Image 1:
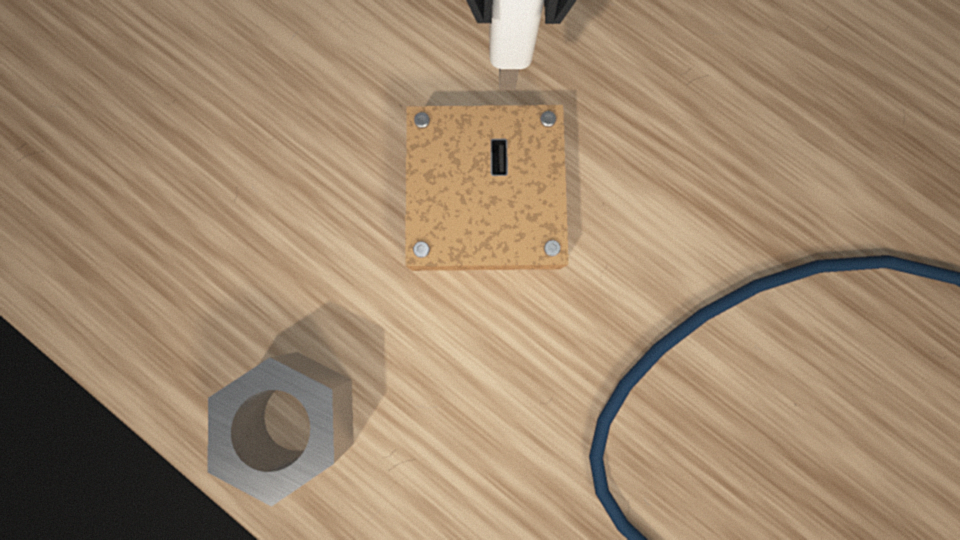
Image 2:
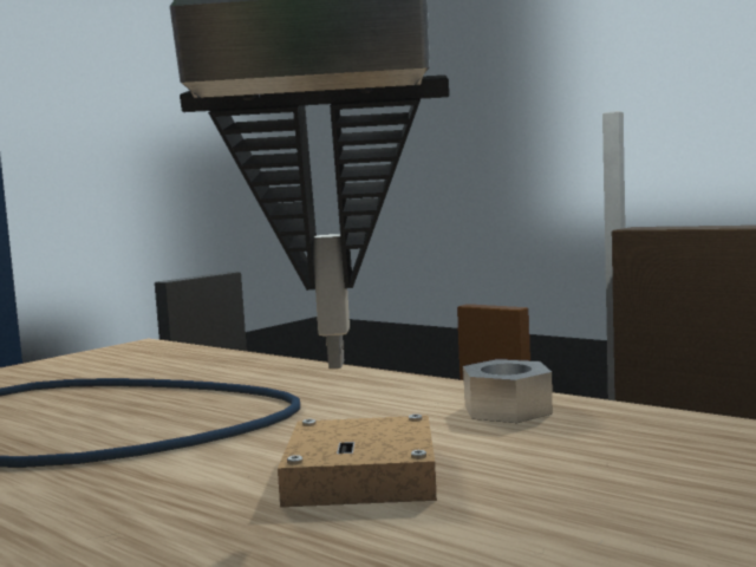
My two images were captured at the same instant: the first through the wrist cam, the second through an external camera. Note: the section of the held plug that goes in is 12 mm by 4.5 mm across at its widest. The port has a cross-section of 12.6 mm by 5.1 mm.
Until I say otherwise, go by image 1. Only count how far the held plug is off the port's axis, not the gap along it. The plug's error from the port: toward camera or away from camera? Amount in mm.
Away from camera, 11.3 mm.
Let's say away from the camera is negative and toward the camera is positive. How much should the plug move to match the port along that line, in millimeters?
+11.3 mm
